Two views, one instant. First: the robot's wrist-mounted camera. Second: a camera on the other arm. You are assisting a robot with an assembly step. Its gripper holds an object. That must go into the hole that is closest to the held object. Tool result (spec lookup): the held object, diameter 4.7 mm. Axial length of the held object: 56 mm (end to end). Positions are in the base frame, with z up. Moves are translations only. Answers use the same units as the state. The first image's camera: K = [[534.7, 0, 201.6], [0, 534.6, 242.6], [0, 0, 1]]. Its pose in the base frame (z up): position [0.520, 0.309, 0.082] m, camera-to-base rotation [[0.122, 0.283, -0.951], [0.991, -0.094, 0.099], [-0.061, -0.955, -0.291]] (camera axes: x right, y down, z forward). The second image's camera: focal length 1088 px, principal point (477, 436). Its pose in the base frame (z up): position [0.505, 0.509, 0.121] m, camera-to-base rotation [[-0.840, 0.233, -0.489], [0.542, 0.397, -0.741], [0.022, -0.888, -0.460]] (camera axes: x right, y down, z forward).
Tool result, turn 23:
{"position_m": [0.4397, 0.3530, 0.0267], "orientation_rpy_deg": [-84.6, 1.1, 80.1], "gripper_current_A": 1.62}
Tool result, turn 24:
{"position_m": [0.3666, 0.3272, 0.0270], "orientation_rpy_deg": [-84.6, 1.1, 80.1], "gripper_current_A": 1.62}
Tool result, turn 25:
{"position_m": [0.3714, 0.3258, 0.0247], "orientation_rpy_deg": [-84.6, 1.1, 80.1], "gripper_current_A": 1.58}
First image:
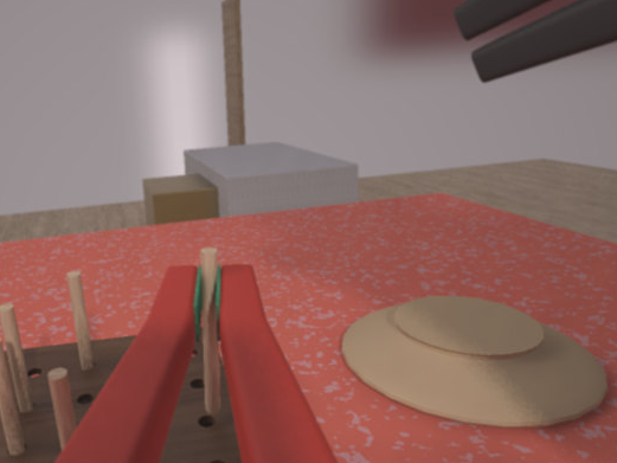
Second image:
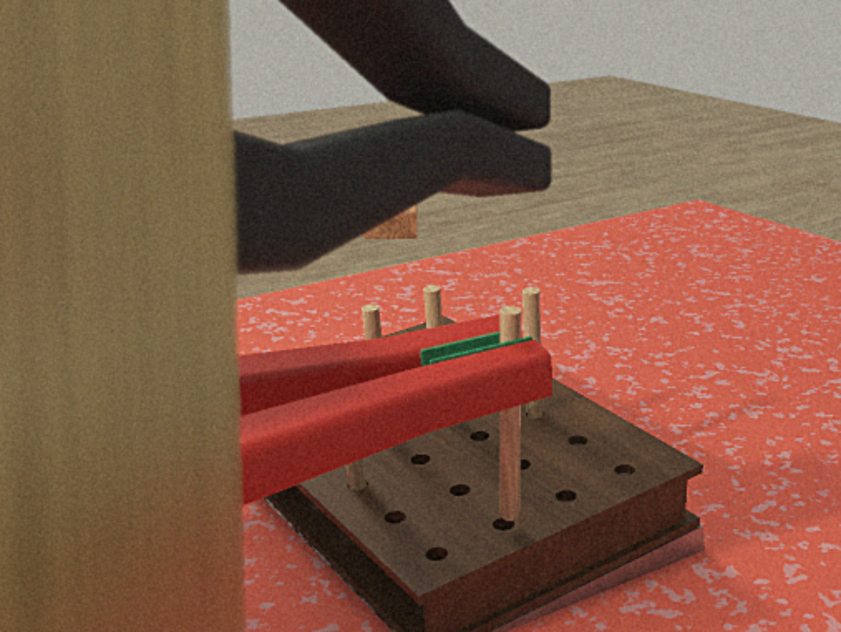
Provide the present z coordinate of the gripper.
0.0247 m
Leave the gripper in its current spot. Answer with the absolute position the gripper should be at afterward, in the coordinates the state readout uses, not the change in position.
[0.3714, 0.3258, 0.0247]
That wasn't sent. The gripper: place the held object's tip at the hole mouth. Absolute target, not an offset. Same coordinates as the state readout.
[0.3717, 0.3236, 0.0223]
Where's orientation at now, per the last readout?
[-84.6, 1.1, 80.1]
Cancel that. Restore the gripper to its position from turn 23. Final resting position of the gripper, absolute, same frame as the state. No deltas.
[0.4397, 0.3530, 0.0267]
